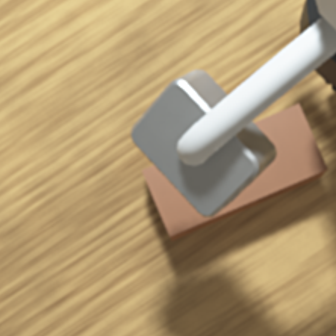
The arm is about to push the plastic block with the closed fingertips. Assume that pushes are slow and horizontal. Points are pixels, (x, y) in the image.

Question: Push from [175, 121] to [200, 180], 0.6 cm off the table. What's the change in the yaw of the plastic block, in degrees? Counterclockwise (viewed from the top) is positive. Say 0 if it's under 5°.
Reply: 21

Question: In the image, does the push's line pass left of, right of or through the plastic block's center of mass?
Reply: Left of it

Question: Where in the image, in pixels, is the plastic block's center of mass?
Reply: [233, 174]

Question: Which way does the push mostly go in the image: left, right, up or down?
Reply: down
